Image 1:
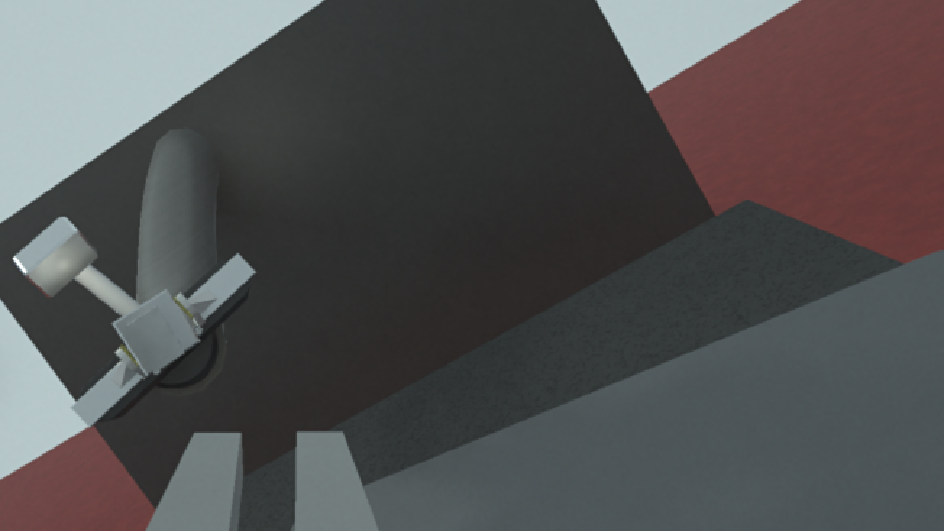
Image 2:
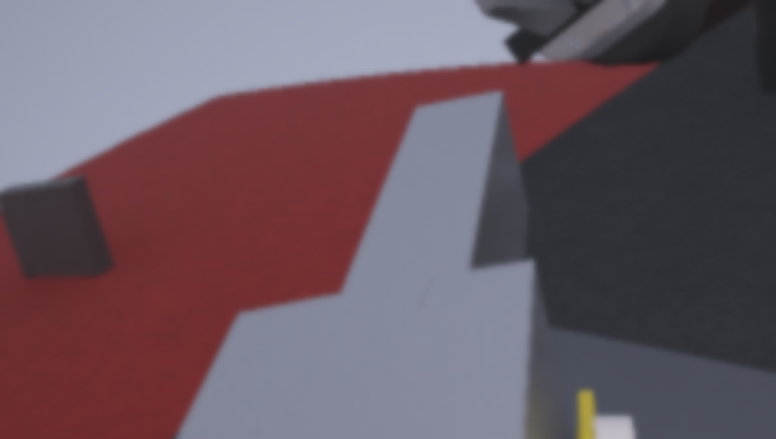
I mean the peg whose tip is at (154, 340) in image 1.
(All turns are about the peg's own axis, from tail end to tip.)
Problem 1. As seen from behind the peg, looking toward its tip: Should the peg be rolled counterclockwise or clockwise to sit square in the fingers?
Clockwise
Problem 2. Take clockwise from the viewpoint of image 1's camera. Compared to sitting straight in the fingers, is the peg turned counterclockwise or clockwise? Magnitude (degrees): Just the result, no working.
Clockwise, 11°
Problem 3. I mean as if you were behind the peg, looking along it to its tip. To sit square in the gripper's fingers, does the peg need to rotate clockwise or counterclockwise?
Clockwise
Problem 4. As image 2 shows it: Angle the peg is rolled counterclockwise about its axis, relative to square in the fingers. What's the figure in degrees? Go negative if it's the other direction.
11
